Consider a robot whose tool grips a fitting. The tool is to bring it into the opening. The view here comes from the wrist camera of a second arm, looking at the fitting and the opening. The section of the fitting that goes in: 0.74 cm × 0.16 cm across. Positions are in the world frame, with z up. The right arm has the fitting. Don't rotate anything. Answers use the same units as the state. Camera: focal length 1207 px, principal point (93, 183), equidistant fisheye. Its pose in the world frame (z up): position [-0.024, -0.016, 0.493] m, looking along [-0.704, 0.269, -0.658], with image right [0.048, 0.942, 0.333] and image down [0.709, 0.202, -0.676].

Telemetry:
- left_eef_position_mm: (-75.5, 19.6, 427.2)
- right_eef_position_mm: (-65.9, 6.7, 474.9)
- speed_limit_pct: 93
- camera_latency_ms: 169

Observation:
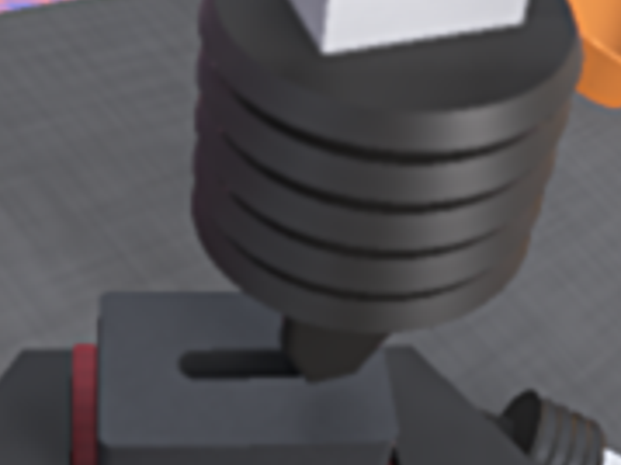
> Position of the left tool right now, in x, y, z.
(-75.5, 19.6, 427.2)
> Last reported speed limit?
93%
